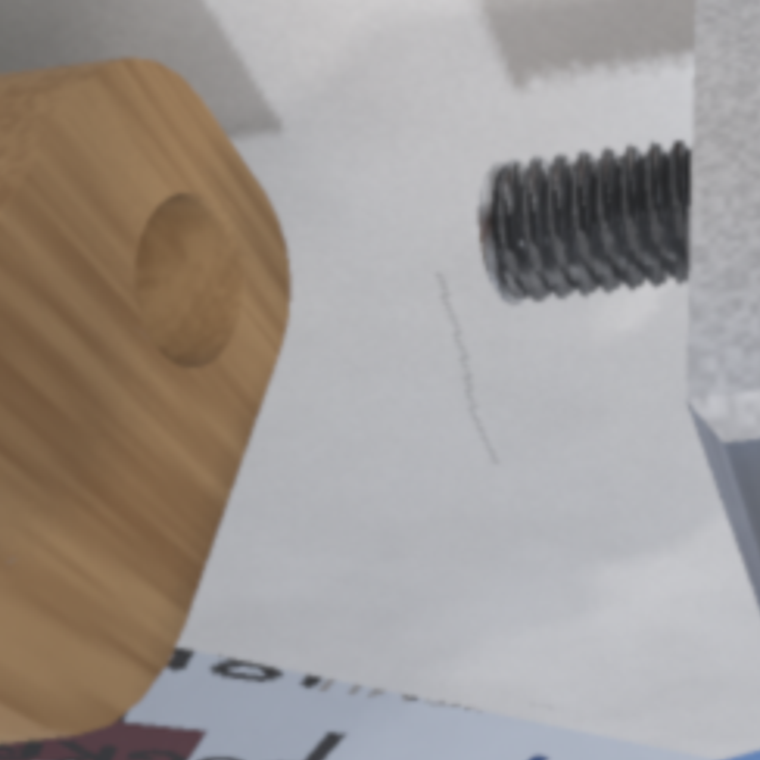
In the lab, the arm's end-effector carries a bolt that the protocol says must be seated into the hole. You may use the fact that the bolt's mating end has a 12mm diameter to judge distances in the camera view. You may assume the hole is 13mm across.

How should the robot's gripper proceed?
Move the bolt 0.7 mm down in the image and 7.5 mm toward the camera. Then guide it straight in.

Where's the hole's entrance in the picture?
(193, 279)

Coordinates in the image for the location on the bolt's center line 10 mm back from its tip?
(624, 218)

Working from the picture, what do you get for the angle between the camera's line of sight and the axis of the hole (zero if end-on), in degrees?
58.1°

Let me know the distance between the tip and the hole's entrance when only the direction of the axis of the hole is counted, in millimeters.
21.0 mm

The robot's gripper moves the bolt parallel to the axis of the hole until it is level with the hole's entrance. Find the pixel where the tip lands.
(248, 264)

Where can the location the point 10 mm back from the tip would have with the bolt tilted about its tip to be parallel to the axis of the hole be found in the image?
(624, 218)

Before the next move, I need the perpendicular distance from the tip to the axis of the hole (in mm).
7.5 mm
